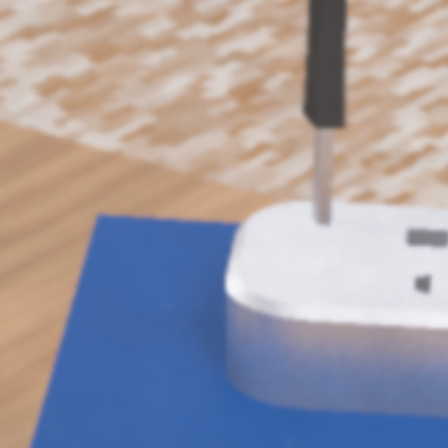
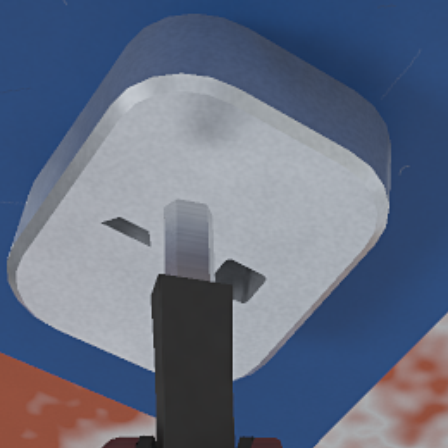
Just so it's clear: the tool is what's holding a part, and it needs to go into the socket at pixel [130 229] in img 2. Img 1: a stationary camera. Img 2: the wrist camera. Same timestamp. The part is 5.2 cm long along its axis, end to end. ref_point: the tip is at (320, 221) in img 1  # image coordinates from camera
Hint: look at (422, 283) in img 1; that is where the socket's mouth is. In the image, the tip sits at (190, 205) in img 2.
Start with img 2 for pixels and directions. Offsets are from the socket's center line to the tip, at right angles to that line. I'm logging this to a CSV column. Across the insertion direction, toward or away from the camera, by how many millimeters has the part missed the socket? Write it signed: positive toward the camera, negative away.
12.6
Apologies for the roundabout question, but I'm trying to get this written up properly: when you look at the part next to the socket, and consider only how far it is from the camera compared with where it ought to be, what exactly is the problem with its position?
It's too close to the camera
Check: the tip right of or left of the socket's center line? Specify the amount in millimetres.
6.5 mm right
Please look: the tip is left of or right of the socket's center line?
Right
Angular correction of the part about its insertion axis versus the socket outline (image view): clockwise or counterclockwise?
clockwise
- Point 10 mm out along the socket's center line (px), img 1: (423, 217)
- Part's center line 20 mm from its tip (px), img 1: (325, 77)
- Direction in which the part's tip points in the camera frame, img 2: [-0.18, -0.76, 0.62]
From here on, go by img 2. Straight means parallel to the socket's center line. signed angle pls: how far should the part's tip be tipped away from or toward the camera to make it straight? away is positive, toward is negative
+4°
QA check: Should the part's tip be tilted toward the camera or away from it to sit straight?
The tip should be tilted 4° away from the camera.
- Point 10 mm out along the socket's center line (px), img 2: (118, 280)
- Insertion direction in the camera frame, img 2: [-0.06, -0.70, 0.71]
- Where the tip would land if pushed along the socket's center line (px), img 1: (320, 271)
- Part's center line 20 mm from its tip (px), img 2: (192, 330)
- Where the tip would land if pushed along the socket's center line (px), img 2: (197, 168)
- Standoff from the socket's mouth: 7.5 mm
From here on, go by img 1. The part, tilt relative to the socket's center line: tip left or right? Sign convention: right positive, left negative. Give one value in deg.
-1
